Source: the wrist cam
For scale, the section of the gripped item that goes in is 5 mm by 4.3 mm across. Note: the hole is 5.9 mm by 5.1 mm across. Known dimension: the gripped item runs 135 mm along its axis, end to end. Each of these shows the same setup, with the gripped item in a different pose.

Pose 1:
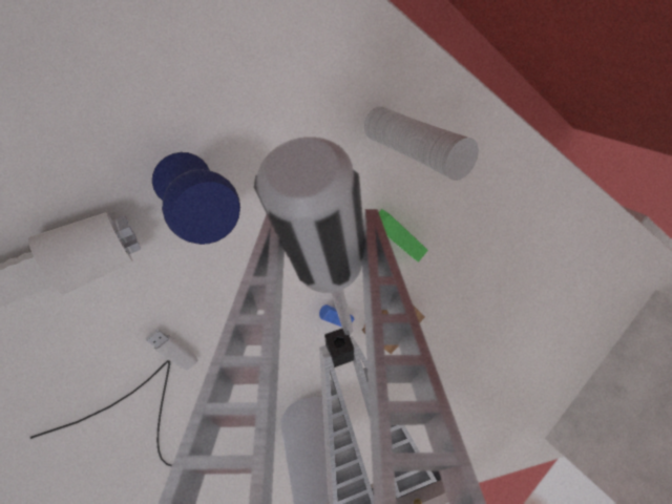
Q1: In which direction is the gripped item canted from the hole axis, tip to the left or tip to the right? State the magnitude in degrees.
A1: right, 5°
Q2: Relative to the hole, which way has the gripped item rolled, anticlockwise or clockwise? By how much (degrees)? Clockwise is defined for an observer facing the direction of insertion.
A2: 0°
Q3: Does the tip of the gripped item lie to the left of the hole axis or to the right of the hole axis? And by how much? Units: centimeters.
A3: right, 0.5 cm
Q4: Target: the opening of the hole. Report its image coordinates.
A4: (339, 341)

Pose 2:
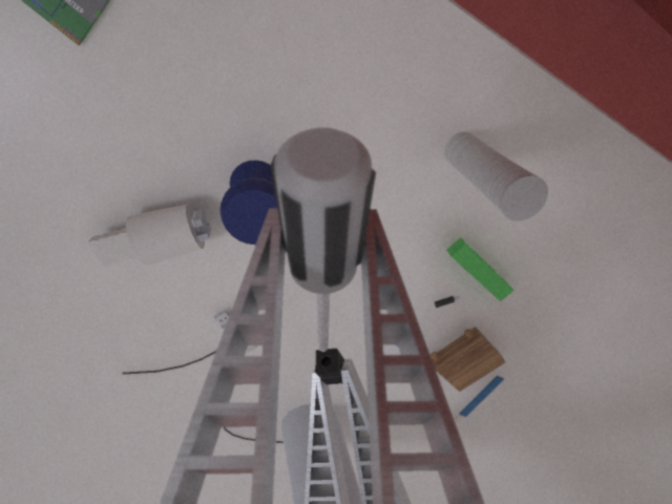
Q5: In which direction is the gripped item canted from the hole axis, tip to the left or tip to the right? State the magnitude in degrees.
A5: left, 15°
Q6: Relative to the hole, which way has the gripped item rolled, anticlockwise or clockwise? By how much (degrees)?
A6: anticlockwise, 10°
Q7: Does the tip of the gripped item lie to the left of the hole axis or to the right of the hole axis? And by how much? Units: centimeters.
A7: right, 0.4 cm
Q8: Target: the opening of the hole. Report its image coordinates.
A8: (326, 360)

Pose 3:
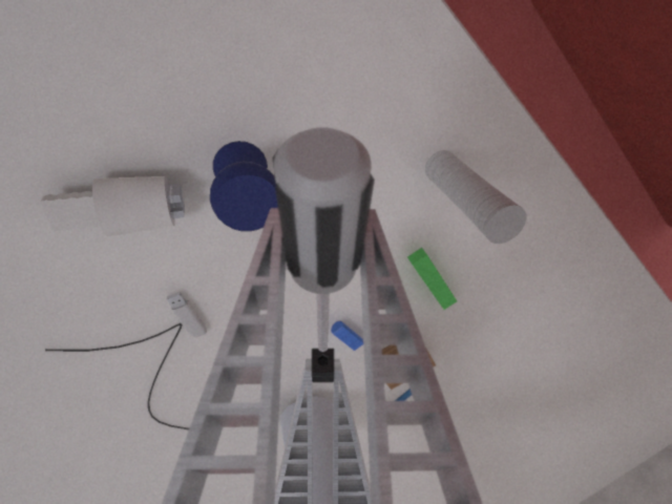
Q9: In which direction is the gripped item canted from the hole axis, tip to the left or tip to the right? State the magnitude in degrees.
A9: 0°
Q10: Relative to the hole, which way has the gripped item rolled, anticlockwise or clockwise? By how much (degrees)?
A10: 0°
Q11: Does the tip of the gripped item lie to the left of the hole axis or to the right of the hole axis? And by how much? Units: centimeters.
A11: 0.0 cm
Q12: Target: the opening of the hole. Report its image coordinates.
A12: (322, 360)

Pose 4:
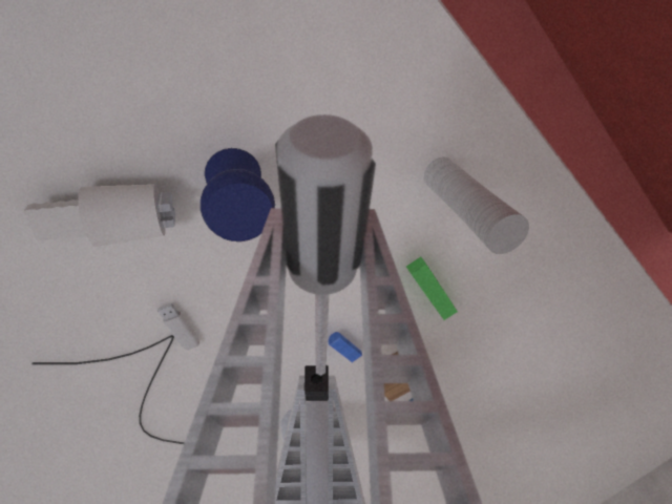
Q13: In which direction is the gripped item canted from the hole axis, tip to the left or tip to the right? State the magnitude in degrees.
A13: left, 1°
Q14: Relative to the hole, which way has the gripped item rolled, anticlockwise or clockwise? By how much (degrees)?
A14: 0°
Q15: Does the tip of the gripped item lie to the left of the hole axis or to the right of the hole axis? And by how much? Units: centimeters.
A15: right, 0.2 cm
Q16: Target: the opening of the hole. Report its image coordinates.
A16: (316, 378)
